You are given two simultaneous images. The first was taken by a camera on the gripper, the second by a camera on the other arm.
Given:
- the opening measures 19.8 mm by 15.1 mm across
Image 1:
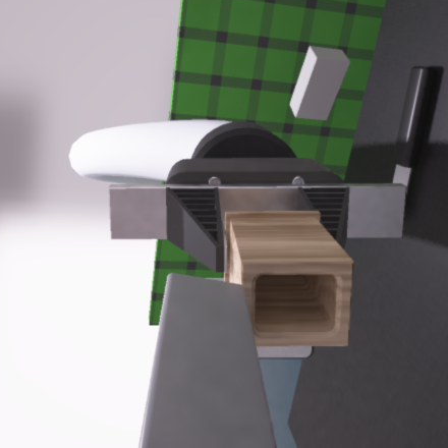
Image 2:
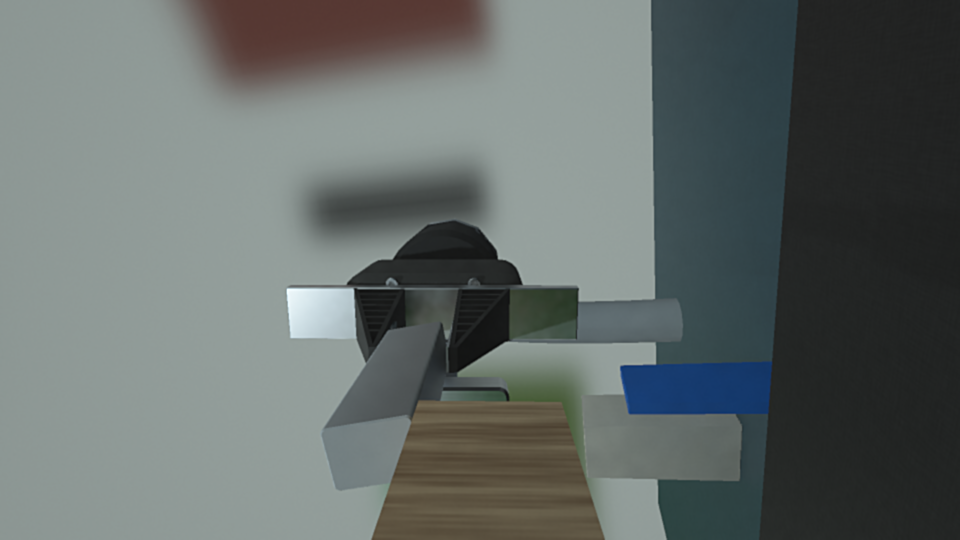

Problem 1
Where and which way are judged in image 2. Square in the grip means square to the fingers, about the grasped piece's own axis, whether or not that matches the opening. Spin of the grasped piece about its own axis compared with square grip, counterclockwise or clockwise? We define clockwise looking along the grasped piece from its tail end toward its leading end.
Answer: Clockwise
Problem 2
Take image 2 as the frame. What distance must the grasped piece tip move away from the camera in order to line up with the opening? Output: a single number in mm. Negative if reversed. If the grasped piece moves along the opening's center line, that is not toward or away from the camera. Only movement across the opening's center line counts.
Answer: -6
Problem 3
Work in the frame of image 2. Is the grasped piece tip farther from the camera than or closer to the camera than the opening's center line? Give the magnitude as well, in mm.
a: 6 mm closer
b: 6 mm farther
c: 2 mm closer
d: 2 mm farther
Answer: b
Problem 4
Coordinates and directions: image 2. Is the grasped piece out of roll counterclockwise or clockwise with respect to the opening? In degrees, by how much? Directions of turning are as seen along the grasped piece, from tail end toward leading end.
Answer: Clockwise, 10.3°
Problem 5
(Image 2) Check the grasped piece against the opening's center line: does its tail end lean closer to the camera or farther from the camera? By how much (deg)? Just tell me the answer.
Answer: Closer, 0.1°
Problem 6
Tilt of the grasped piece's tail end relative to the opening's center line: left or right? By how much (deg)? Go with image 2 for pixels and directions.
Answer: Left, 0.7°
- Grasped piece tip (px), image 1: [201, 304]
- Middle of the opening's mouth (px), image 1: [296, 305]
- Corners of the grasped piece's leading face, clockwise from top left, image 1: [168, 271], [245, 284], [234, 336], [159, 323]
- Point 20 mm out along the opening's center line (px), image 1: [317, 352]
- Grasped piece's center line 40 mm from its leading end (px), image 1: [201, 423]
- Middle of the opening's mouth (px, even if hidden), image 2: [489, 453]
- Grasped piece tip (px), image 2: [372, 454]
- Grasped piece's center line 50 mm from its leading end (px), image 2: [412, 359]
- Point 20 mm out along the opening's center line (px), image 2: [490, 405]
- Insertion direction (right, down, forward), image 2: [-0.03, 0.18, -0.98]
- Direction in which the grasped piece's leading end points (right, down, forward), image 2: [-0.01, 0.18, -0.98]
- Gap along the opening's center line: 0 mm
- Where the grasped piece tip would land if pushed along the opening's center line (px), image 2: [372, 455]
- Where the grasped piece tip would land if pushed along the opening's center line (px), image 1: [201, 303]
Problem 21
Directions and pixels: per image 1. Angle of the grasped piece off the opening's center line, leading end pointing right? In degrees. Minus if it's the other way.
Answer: 0.7
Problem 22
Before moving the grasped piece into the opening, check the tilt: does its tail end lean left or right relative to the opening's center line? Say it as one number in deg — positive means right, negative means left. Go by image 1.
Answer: -0.7
